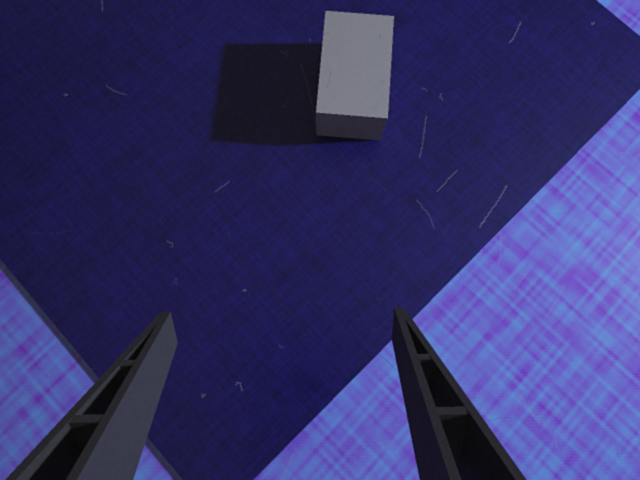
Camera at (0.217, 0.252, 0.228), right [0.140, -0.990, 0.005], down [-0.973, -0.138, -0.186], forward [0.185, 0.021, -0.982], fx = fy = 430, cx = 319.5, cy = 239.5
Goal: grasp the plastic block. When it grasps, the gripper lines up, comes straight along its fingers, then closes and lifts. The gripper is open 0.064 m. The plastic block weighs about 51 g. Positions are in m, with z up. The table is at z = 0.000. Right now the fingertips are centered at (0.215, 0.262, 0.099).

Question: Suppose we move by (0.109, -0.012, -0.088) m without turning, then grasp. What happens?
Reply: It's held firmly, and lifts cleanly.
